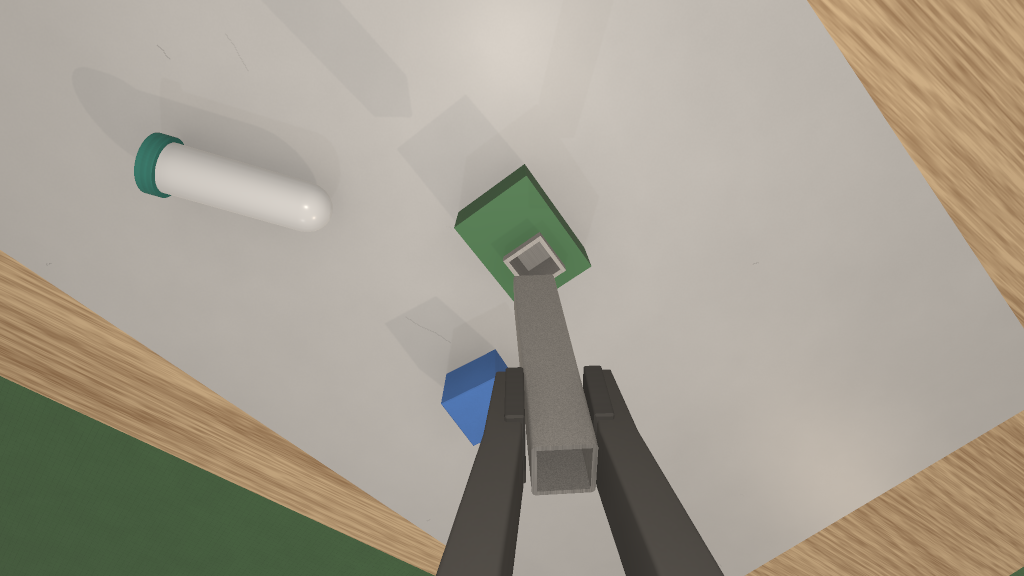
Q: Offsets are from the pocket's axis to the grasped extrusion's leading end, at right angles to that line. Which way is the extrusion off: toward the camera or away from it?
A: Away from the camera, 0.8 mm.

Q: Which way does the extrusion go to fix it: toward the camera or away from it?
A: Toward the camera, 0.8 mm.

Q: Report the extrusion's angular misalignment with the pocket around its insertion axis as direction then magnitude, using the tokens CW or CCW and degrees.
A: CW 35

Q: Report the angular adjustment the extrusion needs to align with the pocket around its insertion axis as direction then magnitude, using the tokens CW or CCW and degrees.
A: CCW 35

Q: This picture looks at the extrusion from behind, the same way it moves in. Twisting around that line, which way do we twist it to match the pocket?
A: Counterclockwise.

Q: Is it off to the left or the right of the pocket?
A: left

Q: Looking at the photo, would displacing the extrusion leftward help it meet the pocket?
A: No

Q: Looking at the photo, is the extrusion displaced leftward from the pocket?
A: Yes

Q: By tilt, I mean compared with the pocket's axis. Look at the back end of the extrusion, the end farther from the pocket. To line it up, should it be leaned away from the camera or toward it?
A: Toward it

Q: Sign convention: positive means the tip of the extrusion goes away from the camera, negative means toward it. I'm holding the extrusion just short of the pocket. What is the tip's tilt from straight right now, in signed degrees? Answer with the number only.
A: -3

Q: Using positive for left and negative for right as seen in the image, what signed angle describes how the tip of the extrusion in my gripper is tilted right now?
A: 2°

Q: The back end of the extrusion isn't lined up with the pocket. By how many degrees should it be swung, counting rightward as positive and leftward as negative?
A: -2°

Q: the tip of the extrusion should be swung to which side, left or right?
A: right
